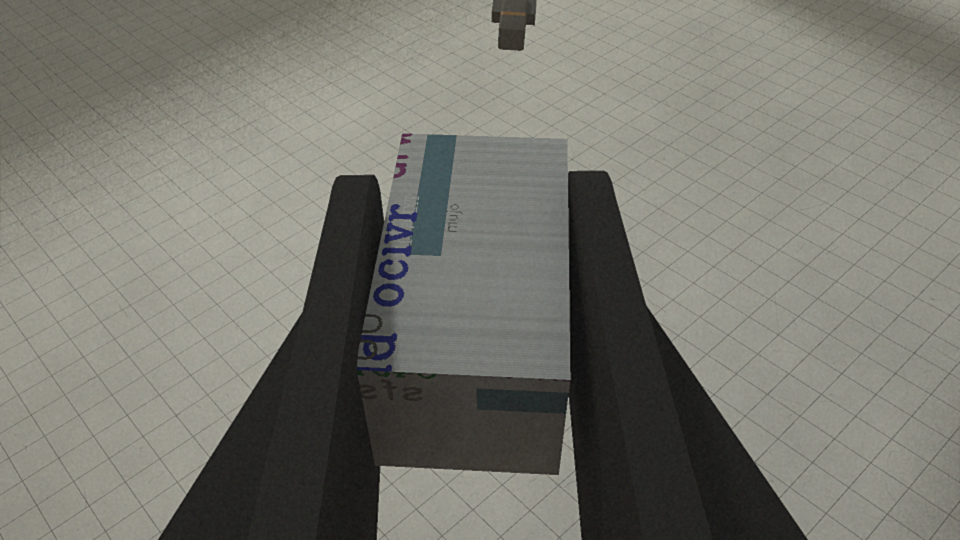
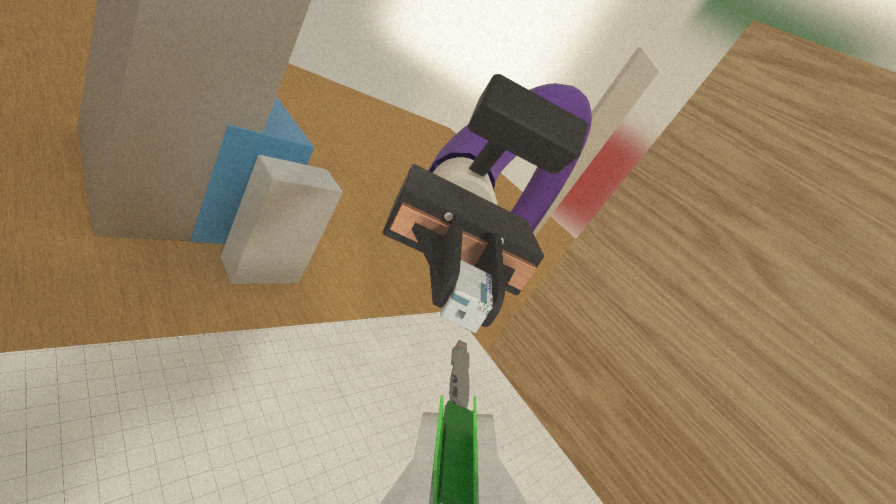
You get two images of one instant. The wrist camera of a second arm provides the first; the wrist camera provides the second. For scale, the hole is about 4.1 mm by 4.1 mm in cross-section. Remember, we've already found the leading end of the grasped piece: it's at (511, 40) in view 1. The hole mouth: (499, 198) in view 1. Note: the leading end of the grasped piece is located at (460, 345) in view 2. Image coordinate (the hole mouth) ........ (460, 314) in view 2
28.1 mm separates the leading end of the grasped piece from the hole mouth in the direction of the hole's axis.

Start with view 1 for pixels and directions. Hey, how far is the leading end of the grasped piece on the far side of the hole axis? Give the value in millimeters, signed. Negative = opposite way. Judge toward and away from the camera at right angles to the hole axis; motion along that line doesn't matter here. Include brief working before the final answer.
View 1: leading end at (511, 40), hole at (499, 198)
View 2: leading end at (460, 345), hole at (460, 314)
Let g be the gap along the axis, d the offset away from view 1's camera, and s the offset to the right in view 1
s ≈ 0.1 mm
In view 1 it looks 21.9 mm out along the axis: 0.67 g - 0.74 d = 21.9
In view 2 it looks 11.4 mm out along the axis: 0.52 g + 0.8 d - 0.3 s = 11.4
Solving: g = 28.2 mm, d = -4.1 mm
=> -4.1

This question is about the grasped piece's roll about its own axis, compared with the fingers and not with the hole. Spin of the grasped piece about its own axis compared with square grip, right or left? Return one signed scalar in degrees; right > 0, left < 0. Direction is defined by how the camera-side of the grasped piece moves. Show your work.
Across its leading end, its midline runs from (498, 39) to (524, 41)
Square in the fingers, that would run from (499, 34) to (522, 45)
So it's rolled about 26° left
=> -26

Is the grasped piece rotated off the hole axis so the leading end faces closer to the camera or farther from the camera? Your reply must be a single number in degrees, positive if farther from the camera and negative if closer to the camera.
6
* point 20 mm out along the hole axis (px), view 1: (506, 98)
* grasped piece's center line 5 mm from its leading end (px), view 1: (513, 17)
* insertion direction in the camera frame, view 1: [-0.06, 0.73, -0.68]
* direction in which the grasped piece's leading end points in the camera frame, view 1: [-0.08, 0.80, -0.59]
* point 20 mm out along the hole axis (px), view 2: (457, 340)
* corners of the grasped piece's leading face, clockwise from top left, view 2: (458, 339), (467, 343), (463, 350), (454, 346)
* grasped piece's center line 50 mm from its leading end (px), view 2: (457, 440)
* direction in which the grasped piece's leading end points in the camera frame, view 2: [0.05, -0.28, 0.96]
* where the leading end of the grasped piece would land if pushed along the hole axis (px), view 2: (464, 307)
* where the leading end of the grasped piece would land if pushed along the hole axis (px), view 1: (502, 173)

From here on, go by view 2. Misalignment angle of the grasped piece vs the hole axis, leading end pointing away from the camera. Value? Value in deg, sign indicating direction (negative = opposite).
6

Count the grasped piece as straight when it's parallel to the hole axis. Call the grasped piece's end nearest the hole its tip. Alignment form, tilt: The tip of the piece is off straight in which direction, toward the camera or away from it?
The tip is off straight by 6° away from the camera.
